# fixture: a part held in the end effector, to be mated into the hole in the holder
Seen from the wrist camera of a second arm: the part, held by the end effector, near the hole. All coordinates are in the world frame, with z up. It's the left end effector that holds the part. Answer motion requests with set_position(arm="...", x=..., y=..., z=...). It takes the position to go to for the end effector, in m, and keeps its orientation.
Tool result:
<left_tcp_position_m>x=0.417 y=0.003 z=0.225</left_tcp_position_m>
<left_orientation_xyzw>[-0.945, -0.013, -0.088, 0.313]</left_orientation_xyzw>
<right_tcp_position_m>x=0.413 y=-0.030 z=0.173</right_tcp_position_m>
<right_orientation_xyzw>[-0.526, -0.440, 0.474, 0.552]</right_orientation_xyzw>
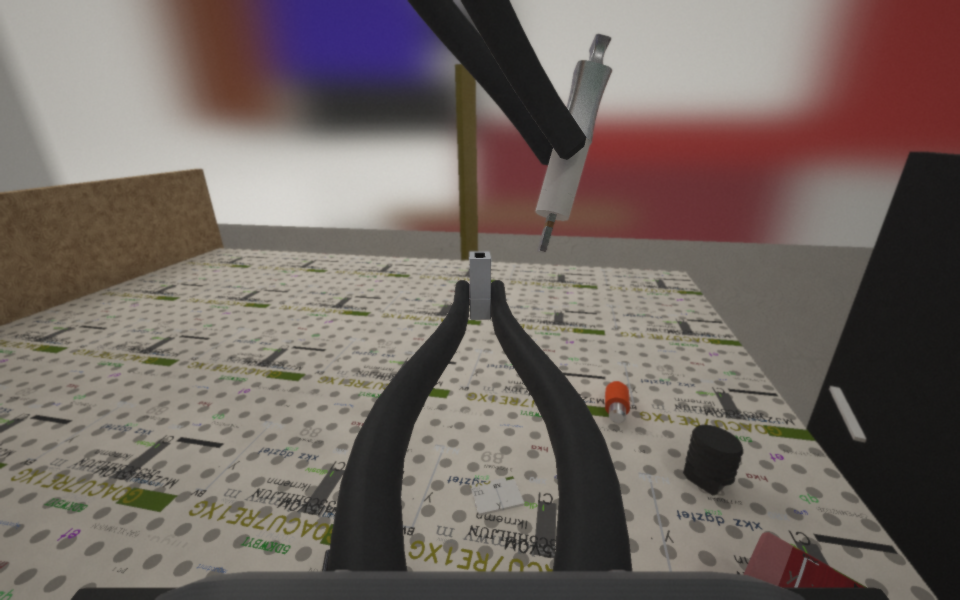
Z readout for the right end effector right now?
0.173 m
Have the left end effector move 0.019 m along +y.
set_position(arm="left", x=0.417, y=0.022, z=0.225)
